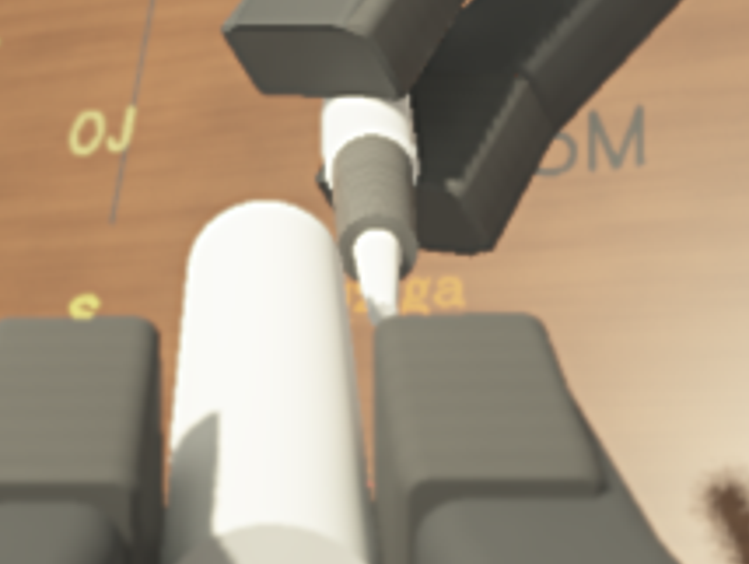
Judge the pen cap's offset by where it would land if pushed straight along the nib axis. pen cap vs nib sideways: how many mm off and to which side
8.4 mm, left
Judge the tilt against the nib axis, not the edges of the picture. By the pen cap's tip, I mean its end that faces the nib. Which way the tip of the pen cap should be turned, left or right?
It should be turned to the right.
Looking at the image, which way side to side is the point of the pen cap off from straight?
Left
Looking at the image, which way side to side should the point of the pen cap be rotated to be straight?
Right
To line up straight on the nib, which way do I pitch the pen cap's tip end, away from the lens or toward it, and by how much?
Toward the lens, 6°
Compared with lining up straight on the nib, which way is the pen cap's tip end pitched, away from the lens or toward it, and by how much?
Away from the lens, 6°
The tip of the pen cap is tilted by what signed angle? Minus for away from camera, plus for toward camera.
-6°
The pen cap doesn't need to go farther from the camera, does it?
Yes, it does.
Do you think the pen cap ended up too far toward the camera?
Yes
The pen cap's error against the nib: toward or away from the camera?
Toward
